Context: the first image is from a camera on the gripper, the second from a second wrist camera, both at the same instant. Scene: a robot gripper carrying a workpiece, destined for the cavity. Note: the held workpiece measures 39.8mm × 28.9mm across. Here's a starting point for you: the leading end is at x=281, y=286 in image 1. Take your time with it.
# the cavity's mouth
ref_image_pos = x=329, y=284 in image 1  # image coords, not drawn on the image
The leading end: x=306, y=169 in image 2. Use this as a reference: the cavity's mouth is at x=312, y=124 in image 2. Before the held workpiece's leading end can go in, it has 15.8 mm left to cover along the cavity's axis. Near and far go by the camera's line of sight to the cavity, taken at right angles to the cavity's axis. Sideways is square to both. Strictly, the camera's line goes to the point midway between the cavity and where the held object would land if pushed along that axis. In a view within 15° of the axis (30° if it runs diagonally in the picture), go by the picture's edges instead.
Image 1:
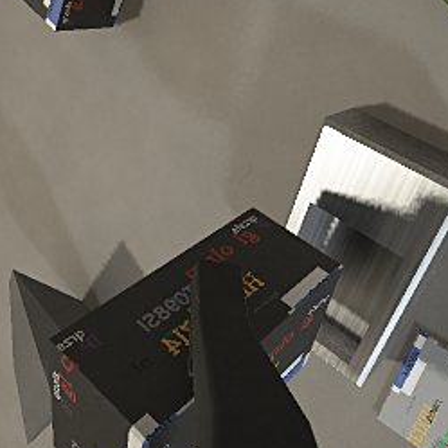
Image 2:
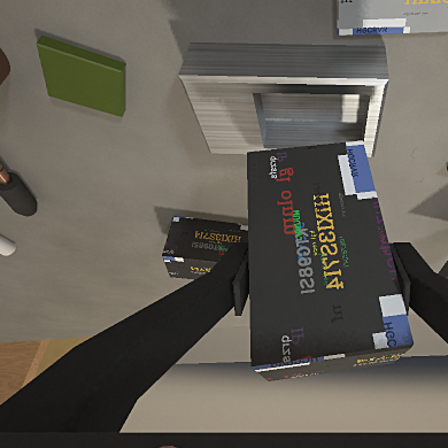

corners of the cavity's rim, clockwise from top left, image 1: x=310, y=202, x=404, y=258, x=348, y=365, x=269, y=306
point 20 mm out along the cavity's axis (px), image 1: x=294, y=312
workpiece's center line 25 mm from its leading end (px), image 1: x=223, y=334
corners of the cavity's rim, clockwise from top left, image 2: x=252, y=92, x=370, y=95, x=362, y=150, x=263, y=148
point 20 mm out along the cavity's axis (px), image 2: x=309, y=166
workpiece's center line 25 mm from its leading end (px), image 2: x=314, y=229
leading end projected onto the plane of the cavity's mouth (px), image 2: x=308, y=137
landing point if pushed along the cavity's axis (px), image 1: x=309, y=266

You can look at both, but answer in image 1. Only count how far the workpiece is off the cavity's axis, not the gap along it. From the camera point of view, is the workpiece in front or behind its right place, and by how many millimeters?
Behind, 1.7 mm

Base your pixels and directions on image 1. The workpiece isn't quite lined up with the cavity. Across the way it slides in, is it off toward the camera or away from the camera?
away

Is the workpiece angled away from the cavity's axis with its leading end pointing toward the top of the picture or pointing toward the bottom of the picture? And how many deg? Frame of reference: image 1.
3° up

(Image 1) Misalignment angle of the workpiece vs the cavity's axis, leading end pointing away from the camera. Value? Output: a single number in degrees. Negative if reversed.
-9
